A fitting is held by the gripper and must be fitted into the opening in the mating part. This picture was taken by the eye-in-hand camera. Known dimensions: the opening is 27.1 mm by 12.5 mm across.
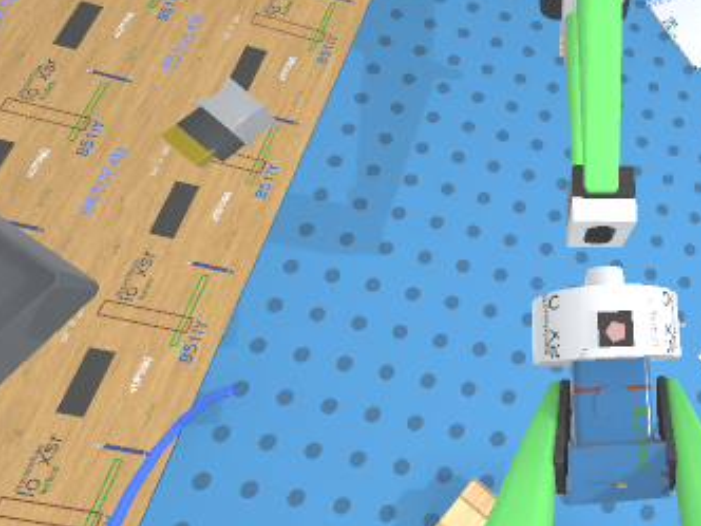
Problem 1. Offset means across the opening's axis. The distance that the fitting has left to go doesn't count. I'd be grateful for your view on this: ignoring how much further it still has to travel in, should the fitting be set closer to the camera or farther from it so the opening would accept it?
farther

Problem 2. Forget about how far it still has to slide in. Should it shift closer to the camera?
No

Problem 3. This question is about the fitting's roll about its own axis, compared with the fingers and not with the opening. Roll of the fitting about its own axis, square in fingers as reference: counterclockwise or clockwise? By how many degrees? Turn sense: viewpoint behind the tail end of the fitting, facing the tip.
6 degrees clockwise

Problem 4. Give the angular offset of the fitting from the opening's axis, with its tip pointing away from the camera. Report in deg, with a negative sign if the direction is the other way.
0

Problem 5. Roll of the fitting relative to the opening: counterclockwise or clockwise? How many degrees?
2 degrees counterclockwise

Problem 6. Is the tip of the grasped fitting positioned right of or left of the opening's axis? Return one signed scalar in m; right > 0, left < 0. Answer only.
+0.001

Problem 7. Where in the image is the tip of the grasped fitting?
[602, 274]

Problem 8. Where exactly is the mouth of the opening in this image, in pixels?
[599, 235]

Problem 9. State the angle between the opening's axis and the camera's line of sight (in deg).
74

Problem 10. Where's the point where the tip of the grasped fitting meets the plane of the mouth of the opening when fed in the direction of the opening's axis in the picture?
[600, 187]

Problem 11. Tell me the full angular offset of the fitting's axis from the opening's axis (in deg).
1
